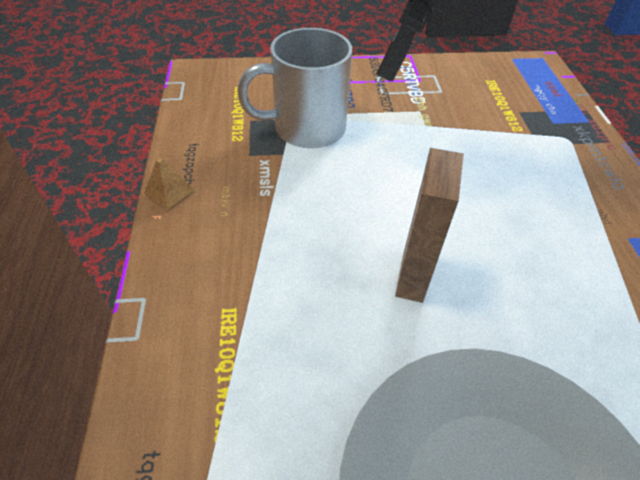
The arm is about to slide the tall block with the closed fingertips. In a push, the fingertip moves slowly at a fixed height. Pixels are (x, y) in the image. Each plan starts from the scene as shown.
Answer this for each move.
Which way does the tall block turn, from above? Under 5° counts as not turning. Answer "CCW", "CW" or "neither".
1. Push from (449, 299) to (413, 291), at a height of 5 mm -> CW
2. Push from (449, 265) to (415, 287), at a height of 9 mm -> CW
